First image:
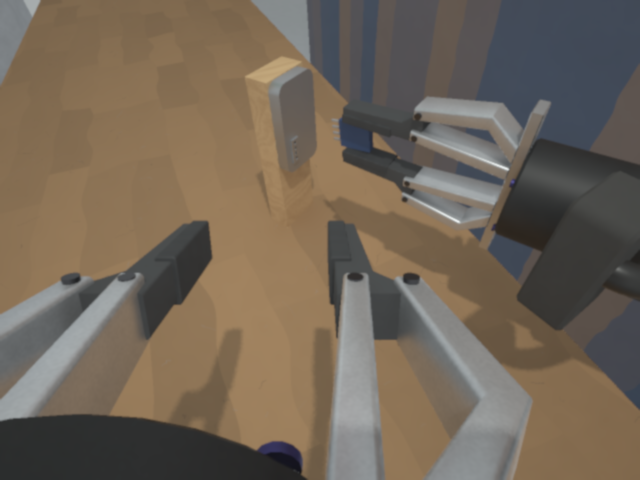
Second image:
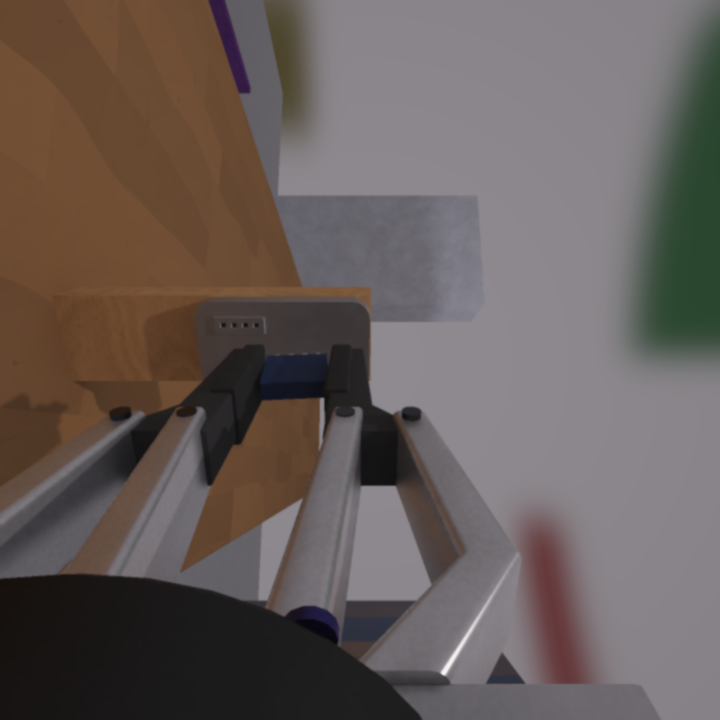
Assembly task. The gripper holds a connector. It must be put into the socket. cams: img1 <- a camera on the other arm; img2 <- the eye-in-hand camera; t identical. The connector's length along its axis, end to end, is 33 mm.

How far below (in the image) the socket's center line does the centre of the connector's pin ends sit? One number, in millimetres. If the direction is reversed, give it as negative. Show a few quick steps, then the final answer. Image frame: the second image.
Tip at (298, 355), socket at (239, 325)
Gap along the axis ≈ 38.6 mm
Pushed straight in, it lands at (309, 327)
Its miss has a component of 1.9 px toward the bottom of the picture
Scale that way ≈ 2.1 px/mm
Offset = 1.9 / 2.1 = 0.9 mm
Answer: 0.9

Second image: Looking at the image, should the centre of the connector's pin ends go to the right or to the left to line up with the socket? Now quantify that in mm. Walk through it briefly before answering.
Tip at (298, 355), socket at (239, 325)
Gap along the axis ≈ 38.6 mm
Pushed straight in, it lands at (309, 327)
Its miss has a component of 69.5 px to the right
Scale that way ≈ 2.16 px/mm
Offset = 69.5 / 2.16 = 32.2 mm
Answer: 32.2 mm left

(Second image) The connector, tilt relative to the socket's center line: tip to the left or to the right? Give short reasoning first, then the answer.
Tip at (298, 355)
30 mm back along its center line: (295, 387)
If it were straight, that would be at (285, 386)
The difference has a component of 10.1 px to the right
At about 3.16 px/mm, that's 10.1 / 3.16 = 3.2 mm
Its back end leans asin(3.2 / 30) = 6° that way, so its tip points to the left
Answer: Left

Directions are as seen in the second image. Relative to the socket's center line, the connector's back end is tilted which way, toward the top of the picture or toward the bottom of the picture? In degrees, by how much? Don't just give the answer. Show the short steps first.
Tip at (298, 355)
30 mm back along its center line: (295, 387)
If it were straight, that would be at (285, 386)
The difference has a component of 0.9 px toward the bottom of the picture
At about 2.91 px/mm, that's 0.9 / 2.91 = 0.3 mm
Its back end leans asin(0.3 / 30) = 1° that way, so its tip points toward the top of the picture
Answer: 1° down
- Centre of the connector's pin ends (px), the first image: (333, 129)
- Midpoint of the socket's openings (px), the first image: (296, 150)
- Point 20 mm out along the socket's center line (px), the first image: (314, 157)
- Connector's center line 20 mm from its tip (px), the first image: (355, 134)
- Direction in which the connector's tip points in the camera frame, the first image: [-0.81, -0.32, 0.49]
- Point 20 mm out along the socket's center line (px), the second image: (227, 338)
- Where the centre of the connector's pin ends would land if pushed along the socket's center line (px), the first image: (293, 115)

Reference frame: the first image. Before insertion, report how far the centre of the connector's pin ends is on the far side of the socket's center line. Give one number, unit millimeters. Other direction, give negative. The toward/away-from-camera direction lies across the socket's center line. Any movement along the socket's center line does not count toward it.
-19.5
